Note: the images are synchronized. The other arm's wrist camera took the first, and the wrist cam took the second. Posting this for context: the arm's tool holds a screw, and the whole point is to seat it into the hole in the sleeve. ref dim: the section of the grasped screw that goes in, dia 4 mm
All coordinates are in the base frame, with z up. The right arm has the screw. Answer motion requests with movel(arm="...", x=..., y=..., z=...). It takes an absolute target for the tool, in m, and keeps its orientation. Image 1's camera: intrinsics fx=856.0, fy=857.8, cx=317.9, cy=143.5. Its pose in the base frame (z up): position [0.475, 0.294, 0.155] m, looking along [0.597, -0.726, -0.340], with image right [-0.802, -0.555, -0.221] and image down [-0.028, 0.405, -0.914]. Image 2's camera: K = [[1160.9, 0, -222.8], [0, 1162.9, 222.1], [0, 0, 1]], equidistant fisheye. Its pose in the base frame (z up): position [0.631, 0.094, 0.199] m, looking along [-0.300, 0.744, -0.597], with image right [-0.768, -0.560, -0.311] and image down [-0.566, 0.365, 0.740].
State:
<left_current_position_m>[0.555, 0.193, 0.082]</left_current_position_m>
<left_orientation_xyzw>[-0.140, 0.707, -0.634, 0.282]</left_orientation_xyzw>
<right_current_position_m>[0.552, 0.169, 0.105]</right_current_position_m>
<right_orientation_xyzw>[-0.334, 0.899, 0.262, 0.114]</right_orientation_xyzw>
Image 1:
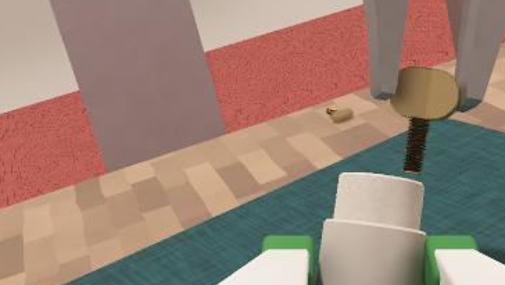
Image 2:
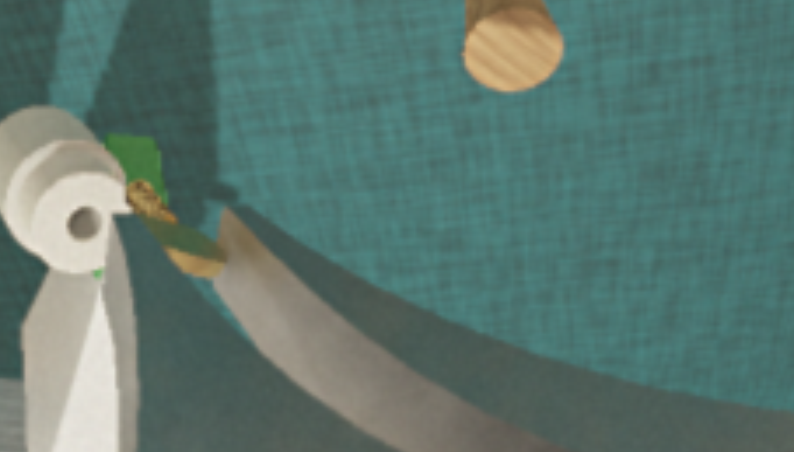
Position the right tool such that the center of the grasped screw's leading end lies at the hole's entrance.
movel(arm="right", x=0.553, y=0.177, z=0.108)
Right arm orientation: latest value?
[-0.334, 0.899, 0.262, 0.114]
